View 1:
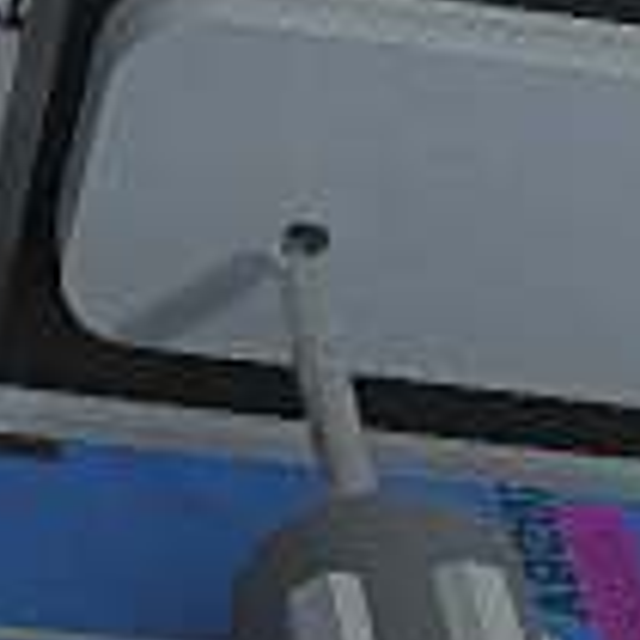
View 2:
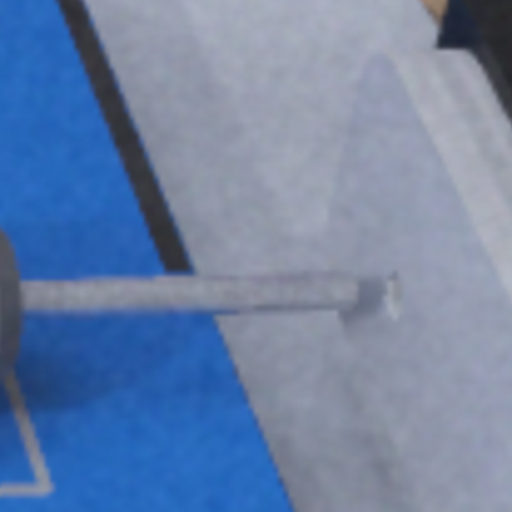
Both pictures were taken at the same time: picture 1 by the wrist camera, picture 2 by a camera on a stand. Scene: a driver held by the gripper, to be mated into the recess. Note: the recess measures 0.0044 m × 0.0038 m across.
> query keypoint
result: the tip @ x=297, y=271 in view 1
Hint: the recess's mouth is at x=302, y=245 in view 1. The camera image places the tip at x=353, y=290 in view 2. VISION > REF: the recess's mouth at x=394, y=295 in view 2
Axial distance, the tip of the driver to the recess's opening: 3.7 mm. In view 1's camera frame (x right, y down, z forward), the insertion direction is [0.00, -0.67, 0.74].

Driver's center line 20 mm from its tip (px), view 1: x=336, y=436
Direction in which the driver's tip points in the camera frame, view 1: [0.00, -0.67, 0.74]
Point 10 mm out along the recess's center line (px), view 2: x=291, y=298
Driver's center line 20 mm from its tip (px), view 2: x=145, y=297
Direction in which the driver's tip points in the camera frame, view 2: [0.99, -0.01, 0.16]
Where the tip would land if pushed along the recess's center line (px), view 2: x=391, y=288
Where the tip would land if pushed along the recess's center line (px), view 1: x=291, y=243

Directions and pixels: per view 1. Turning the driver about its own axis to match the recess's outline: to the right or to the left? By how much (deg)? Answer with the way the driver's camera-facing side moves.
Unclear from this view: probably between 7 degrees left and 23 degrees right. I'd look again from closer, or from another side.

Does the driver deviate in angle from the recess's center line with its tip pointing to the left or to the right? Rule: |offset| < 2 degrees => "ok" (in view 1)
ok

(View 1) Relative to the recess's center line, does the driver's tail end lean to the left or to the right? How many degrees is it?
0 degrees

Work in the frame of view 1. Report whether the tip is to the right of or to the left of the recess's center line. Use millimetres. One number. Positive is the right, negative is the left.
-0.8

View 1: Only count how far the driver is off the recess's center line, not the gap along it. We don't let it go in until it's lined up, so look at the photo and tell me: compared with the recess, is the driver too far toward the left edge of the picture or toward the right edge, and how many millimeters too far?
Toward the left edge, 0.8 mm
